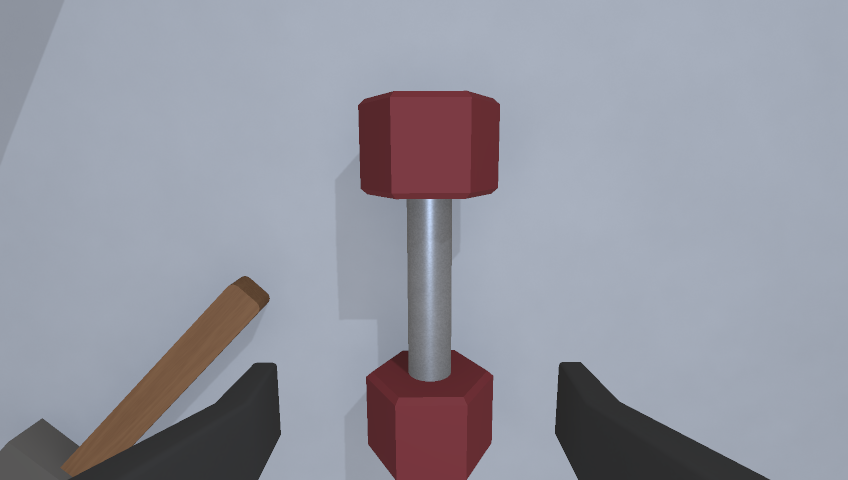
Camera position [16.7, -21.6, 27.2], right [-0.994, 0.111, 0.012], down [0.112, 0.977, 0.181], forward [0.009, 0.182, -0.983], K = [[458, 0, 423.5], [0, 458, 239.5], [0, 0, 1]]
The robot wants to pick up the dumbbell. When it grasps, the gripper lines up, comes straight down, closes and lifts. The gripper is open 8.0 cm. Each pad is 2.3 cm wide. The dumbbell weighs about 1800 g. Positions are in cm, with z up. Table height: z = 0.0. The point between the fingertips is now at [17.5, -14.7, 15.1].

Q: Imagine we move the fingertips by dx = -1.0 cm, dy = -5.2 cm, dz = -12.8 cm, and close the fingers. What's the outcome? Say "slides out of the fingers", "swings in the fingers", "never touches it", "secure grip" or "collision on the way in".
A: swings in the fingers

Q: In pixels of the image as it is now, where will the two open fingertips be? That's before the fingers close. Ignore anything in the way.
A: [352, 186] and [500, 186]

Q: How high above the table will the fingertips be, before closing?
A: 2.3 cm

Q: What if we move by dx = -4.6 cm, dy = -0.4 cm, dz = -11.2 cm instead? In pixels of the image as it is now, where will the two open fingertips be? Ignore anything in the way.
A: [427, 271] and [579, 271]

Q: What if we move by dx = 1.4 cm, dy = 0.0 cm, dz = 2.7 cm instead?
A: [183, 468] and [530, 466]
